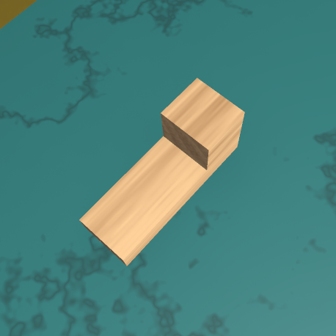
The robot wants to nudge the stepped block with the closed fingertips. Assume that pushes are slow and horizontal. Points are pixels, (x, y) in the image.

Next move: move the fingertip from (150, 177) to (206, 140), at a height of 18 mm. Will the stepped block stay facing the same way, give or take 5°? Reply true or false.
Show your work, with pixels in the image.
In the image, it goes mostly right.
The center of mass is at (176, 162).
The push's line passes through the center of mass.
Pushing right, through the center of mass, slides it with almost no turn.
Answer: true
